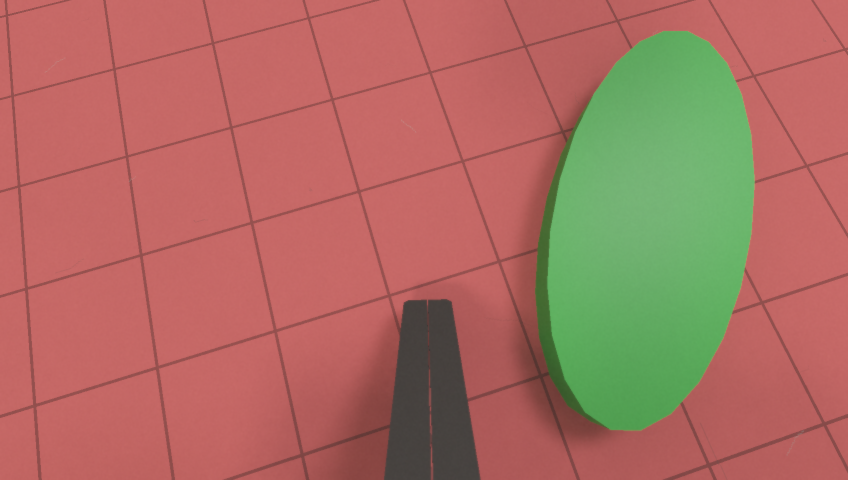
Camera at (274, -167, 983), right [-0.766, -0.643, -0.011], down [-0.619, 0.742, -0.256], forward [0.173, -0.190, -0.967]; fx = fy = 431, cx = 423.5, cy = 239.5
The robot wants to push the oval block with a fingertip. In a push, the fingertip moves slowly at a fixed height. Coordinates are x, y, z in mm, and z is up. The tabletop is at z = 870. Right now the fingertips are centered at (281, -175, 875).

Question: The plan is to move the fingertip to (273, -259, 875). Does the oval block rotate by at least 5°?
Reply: Yes
